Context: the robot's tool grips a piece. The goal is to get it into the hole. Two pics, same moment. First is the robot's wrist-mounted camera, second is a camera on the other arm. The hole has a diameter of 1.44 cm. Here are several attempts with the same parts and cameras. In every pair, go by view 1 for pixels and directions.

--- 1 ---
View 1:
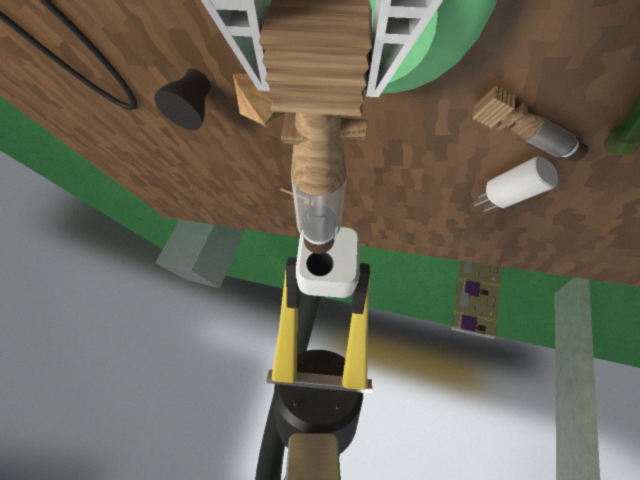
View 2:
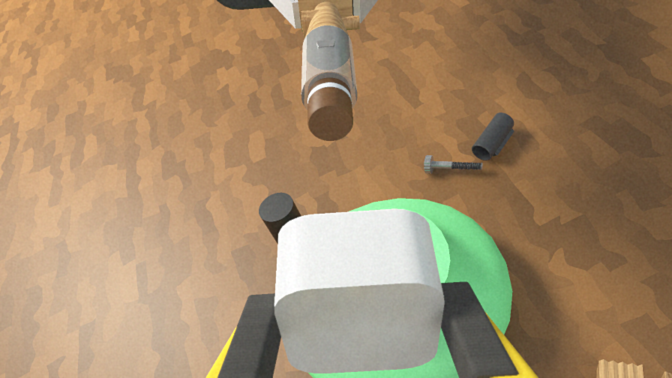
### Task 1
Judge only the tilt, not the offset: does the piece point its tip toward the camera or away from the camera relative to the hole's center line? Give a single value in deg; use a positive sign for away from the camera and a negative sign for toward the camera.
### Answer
-2
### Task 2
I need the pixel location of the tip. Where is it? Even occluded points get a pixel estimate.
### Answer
(319, 240)
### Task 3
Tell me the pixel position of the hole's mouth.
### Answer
(319, 263)

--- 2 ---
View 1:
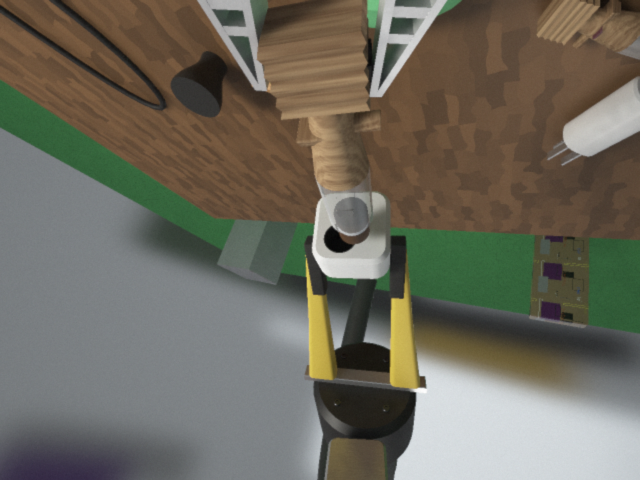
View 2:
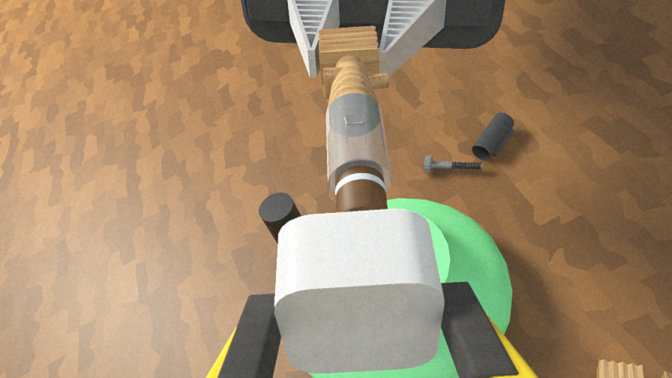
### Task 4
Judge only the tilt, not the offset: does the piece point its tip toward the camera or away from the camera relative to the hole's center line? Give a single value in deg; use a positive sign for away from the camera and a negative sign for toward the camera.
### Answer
0
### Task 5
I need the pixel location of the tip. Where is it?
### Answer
(354, 231)
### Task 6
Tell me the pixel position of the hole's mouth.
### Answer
(340, 237)

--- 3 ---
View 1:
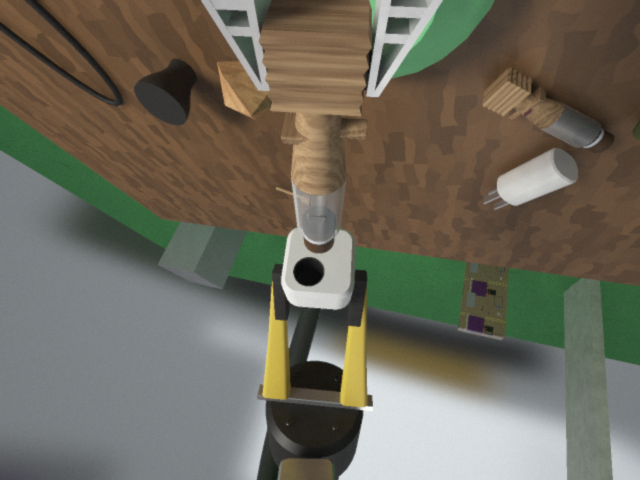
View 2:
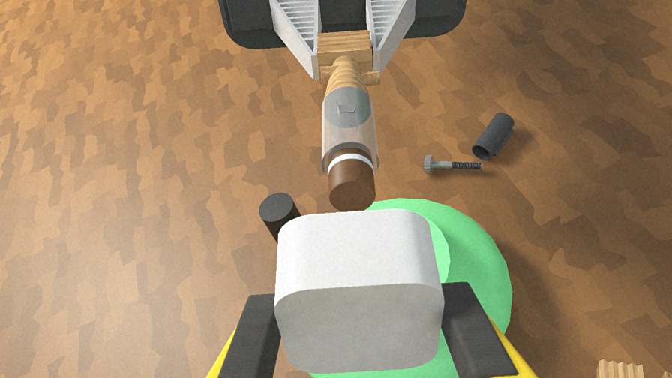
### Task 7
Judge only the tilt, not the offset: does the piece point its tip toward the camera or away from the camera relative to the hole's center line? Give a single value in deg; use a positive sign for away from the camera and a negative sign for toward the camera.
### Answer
-2
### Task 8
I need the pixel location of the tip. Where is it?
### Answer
(319, 240)
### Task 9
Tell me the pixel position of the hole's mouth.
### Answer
(308, 271)

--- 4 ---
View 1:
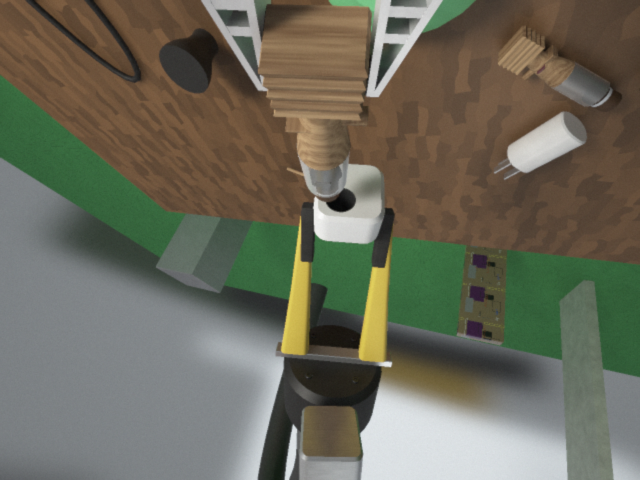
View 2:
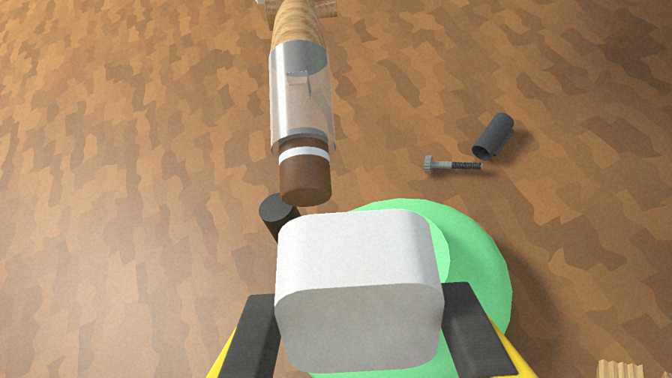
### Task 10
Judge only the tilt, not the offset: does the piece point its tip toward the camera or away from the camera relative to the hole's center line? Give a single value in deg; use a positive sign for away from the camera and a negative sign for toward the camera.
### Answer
21
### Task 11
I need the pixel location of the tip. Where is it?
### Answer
(326, 188)
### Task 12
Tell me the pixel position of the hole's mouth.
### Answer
(340, 199)

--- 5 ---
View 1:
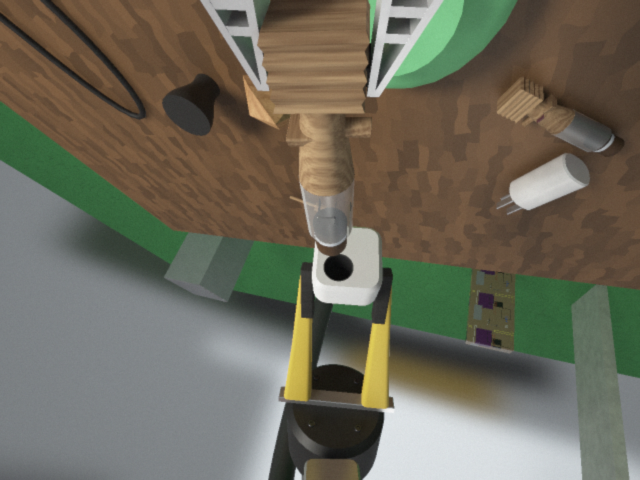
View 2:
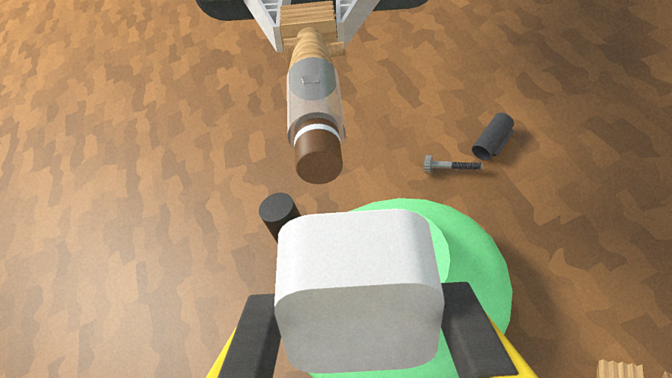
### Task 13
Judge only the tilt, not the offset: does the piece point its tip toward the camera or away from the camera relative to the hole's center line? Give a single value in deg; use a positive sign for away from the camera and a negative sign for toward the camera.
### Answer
0
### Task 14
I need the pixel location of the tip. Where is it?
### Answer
(331, 243)
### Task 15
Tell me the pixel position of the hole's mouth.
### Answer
(338, 267)
